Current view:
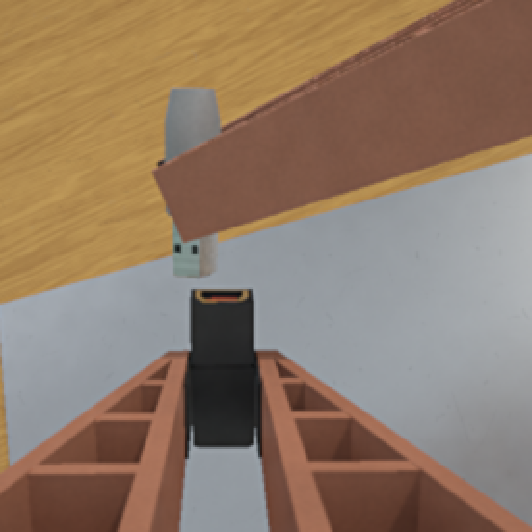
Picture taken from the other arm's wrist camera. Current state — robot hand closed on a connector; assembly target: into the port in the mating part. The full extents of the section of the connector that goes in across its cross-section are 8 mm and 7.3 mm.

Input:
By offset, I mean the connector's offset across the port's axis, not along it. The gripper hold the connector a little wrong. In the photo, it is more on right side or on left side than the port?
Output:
Left side

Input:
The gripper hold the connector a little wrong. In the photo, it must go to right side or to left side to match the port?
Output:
Right side
